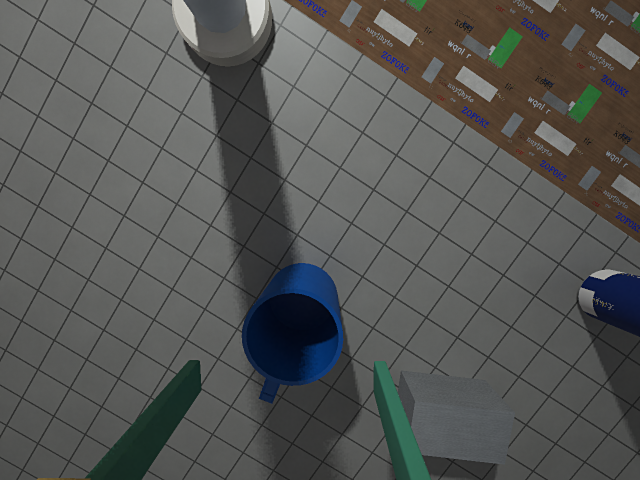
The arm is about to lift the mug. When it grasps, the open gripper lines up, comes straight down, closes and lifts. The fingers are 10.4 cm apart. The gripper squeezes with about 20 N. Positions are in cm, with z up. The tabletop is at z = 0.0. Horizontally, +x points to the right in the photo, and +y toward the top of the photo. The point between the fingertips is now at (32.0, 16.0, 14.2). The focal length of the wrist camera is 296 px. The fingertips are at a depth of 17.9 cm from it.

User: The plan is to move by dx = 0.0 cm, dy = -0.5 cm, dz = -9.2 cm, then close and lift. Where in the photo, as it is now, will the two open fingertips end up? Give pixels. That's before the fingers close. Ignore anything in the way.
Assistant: (243, 323) and (356, 323)

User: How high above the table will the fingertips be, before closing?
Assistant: 5.0 cm

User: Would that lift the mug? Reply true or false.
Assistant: true

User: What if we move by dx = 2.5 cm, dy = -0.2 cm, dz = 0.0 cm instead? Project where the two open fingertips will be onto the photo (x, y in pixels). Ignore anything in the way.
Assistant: (242, 378) and (414, 379)

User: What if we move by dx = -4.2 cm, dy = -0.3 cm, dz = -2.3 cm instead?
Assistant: (154, 360) and (305, 360)

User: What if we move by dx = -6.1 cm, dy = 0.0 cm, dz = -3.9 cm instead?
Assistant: (142, 344) and (281, 344)

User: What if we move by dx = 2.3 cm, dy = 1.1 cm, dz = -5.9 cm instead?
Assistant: (259, 320) and (390, 320)
